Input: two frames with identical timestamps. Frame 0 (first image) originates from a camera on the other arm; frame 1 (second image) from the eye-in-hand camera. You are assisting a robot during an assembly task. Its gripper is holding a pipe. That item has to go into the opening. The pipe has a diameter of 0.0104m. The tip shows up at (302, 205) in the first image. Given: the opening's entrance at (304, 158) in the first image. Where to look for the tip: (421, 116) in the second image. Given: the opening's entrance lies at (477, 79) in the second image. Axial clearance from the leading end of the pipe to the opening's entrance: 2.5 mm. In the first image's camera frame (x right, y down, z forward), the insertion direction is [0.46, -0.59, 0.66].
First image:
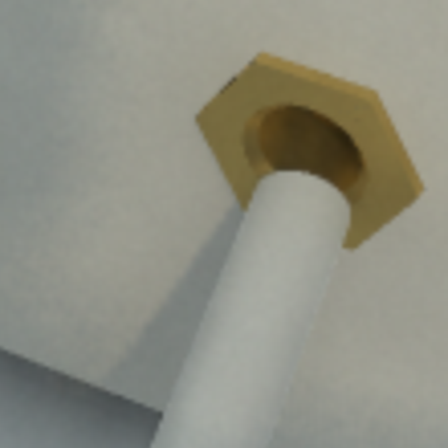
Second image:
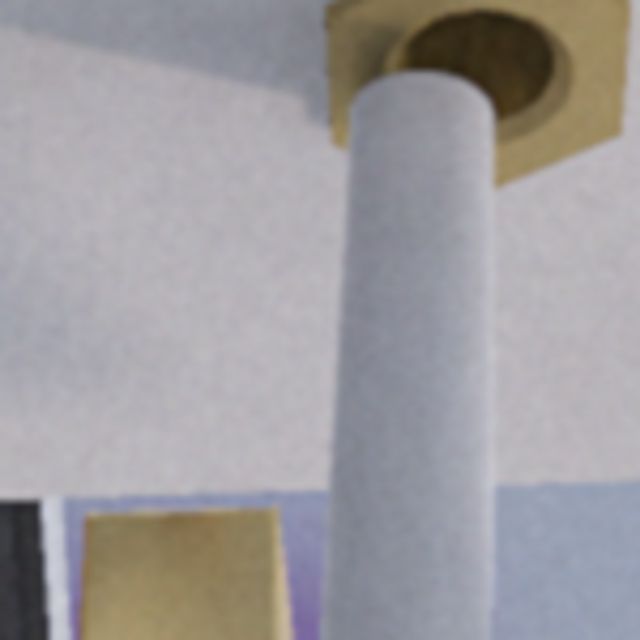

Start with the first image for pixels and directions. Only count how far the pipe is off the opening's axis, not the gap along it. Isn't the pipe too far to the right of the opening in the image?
Yes
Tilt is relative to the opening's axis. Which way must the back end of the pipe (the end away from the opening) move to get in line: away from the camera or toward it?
Toward it
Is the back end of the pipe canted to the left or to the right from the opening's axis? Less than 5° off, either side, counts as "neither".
right
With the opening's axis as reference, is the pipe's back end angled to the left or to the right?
right
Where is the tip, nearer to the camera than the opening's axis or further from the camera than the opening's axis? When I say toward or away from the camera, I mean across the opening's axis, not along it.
further
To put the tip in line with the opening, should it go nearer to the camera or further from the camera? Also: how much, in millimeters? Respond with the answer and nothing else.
3.6 mm nearer
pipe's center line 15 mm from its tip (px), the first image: (260, 313)
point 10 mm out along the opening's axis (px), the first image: (265, 219)
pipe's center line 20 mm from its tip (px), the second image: (414, 355)
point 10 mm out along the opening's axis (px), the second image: (487, 179)
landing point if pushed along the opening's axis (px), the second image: (419, 93)
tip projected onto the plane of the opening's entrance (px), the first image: (312, 190)
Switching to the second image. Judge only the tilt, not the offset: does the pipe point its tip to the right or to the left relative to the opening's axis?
right
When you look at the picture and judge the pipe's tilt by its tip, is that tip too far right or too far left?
The tip is too far right.
